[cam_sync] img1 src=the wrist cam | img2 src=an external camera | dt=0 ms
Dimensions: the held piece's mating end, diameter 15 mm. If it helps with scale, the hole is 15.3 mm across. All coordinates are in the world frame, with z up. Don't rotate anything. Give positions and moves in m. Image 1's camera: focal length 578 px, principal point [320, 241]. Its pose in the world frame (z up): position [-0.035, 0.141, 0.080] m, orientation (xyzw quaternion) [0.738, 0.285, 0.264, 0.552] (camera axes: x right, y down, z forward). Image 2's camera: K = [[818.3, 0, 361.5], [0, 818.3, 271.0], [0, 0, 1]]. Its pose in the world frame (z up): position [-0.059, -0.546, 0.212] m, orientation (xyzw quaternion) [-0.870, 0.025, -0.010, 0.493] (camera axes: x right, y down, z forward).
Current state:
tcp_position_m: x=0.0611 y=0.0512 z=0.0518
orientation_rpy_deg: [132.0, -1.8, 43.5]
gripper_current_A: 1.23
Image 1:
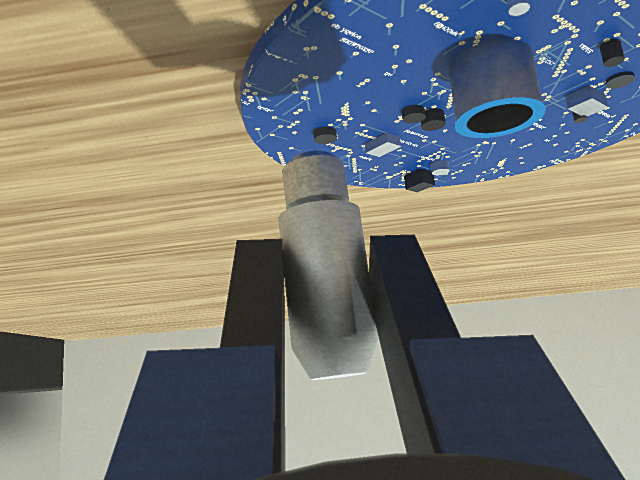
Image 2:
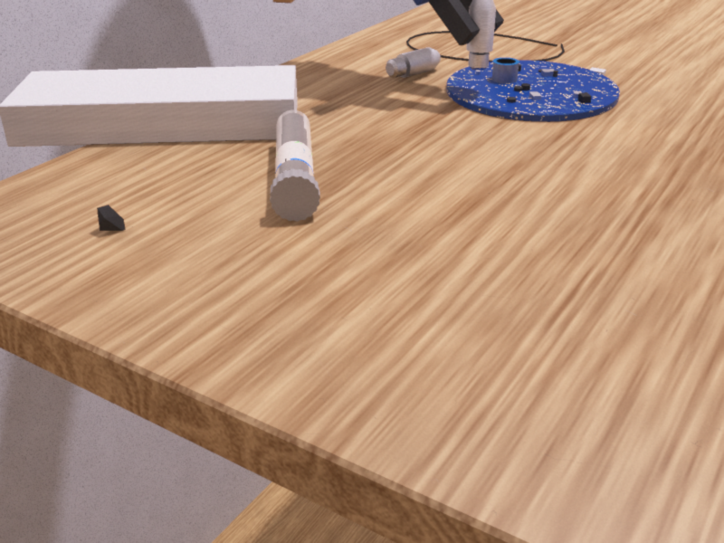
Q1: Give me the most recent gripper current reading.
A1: 1.23 A
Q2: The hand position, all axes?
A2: x=0.0611 y=0.0512 z=0.0518
